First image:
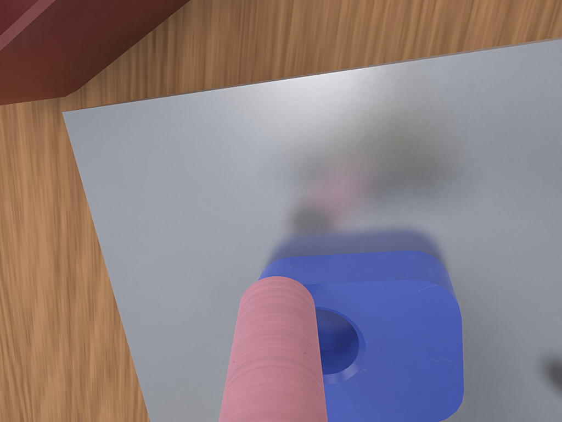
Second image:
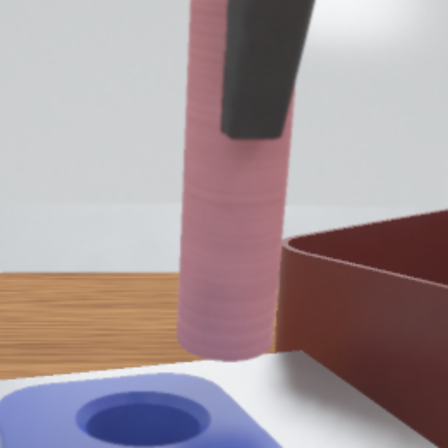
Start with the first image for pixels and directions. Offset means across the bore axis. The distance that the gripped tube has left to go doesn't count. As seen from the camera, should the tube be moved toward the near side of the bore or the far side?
far
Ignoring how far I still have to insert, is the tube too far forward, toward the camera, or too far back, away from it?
It's too far forward.
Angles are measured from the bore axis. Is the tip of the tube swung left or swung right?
It's swung left.
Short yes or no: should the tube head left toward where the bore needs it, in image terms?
No
